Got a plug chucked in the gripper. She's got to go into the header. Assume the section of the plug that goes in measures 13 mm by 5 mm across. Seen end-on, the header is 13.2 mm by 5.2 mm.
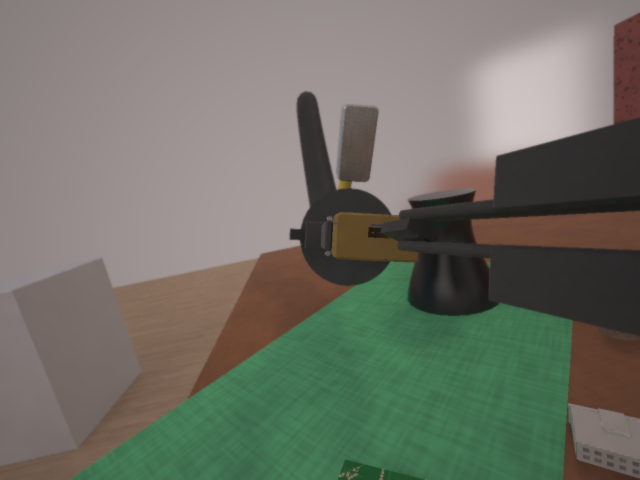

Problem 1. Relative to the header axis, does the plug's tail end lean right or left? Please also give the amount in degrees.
16° right
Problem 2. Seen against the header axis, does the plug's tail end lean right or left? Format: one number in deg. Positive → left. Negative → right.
-16
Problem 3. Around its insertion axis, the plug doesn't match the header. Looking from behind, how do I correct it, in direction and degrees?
Counter-clockwise by 19°
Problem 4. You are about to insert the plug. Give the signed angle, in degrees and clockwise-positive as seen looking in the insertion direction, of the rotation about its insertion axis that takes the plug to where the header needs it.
-19°
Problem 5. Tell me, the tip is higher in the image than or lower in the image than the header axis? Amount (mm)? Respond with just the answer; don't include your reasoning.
0 mm
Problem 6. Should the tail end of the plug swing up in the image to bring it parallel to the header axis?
No
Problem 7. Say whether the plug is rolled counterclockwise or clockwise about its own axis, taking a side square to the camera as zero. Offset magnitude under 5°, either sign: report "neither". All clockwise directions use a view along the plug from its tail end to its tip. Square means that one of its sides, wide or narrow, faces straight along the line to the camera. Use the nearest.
Clockwise
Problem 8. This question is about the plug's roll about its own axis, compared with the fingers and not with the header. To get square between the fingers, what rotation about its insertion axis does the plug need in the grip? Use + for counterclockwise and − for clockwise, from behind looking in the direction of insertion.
20°
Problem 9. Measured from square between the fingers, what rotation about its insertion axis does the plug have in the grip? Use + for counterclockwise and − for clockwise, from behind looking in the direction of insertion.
-20°
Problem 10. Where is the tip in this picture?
(393, 233)
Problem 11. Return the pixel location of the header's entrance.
(381, 232)
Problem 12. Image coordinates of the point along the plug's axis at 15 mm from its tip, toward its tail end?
(413, 230)
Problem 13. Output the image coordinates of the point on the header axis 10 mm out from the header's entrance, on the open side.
(386, 232)
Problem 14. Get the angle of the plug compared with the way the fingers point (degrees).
5
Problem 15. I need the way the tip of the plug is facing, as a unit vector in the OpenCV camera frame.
[-0.31, 0.05, 0.95]
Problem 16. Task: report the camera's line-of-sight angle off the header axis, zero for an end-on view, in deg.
14
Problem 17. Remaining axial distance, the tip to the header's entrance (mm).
Can't tell exactly when looking along the axis: roughly 2 to 18 mm. A side view would help.
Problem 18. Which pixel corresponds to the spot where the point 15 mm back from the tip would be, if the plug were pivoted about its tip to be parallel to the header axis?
(404, 233)
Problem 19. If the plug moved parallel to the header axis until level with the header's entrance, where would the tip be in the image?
(386, 233)
